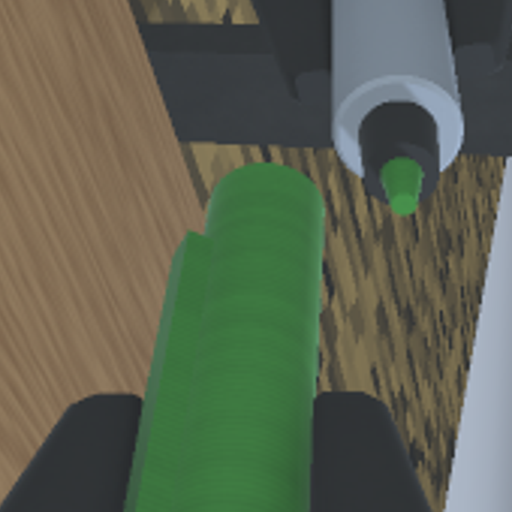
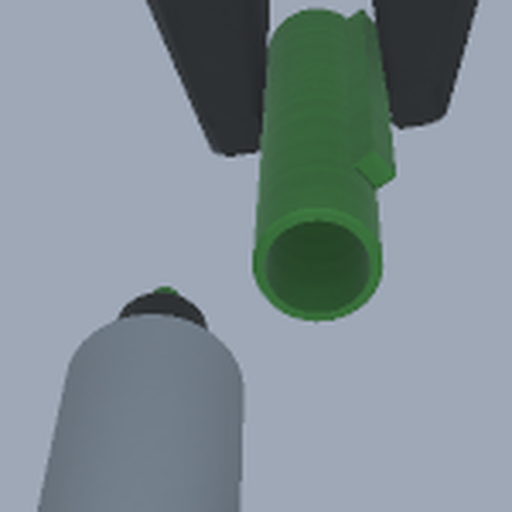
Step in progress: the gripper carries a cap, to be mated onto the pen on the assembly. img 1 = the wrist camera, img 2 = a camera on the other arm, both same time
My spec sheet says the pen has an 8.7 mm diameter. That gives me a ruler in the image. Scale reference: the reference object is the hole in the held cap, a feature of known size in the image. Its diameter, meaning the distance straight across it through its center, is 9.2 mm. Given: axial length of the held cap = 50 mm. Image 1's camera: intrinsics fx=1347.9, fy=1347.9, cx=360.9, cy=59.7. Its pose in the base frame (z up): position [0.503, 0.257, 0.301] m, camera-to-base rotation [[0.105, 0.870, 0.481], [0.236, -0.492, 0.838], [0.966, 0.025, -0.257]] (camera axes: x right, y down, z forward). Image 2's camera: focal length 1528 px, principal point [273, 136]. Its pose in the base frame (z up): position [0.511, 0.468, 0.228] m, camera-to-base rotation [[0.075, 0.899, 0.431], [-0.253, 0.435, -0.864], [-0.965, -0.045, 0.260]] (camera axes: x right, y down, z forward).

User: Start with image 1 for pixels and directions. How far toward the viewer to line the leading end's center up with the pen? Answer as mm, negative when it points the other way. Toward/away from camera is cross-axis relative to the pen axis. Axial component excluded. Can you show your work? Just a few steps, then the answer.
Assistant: Image 1: leading end at [266, 208], pen at [403, 204]
Image 2: leading end at [317, 267], pen at [165, 299]
Let g be the gap along the axis, d the offset away from image 1's camera, and s the offset to the right in image 1
s ≈ -13.5 mm
In image 1 it looks -0.6 mm out along the axis: 0.57 g + 0.82 d + 0.07 s = -0.6
In image 2 it looks 4.2 mm out along the axis: 0.53 g - 0.81 d - 0.27 s = 4.2
Solving: g = 0.8 mm, d = -0.1 mm
Answer: -0.1
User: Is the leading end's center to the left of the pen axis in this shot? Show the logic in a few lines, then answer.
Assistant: Leading end at [266, 208], pen at [403, 204]
Gap along the axis ≈ 0.9 mm
Pushed straight on, it lands at [267, 203]
Its miss has a component of 136.5 px to the left
Scale that way ≈ 10.14 px/mm
Offset = 136.5 / 10.14 = 13.5 mm
Answer: yes
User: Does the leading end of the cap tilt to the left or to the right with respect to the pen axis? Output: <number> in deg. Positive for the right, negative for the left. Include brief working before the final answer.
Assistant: Leading end at [266, 208]
30 mm back along its center line: [242, 435]
If it were straight, that would be at [250, 430]
The difference has a component of 8.3 px to the left
At about 12.76 px/mm, that's 8.3 / 12.76 = 0.7 mm
Its tail end leans asin(0.7 / 30) = 1° that way, so its leading end points to the right
Answer: +1
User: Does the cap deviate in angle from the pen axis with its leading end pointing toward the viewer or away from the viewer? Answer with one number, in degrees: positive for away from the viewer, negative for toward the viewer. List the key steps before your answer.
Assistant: If it were straight, the cap would be seen about 35° from end-on
It's seen about 36° from end-on
Its tail end leans 36 - 35 = 1° away from the viewer, so its leading end points toward the viewer
Answer: -1
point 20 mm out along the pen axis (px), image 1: [414, 339]
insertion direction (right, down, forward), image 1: [-0.02, -0.48, 0.88]
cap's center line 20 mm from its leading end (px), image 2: [317, 166]
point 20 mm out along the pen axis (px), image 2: [178, 191]
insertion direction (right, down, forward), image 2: [0.00, 0.43, -0.90]
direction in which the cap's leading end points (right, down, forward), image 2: [-0.02, 0.42, -0.91]
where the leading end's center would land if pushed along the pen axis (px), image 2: [317, 272]
